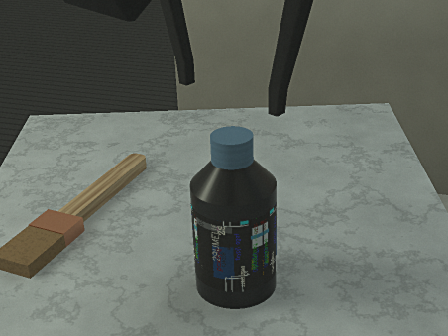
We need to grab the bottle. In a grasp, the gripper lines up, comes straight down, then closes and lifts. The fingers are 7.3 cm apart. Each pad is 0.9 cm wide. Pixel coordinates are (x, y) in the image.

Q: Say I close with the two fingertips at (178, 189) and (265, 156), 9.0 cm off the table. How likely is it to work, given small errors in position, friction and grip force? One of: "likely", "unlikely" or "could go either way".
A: could go either way
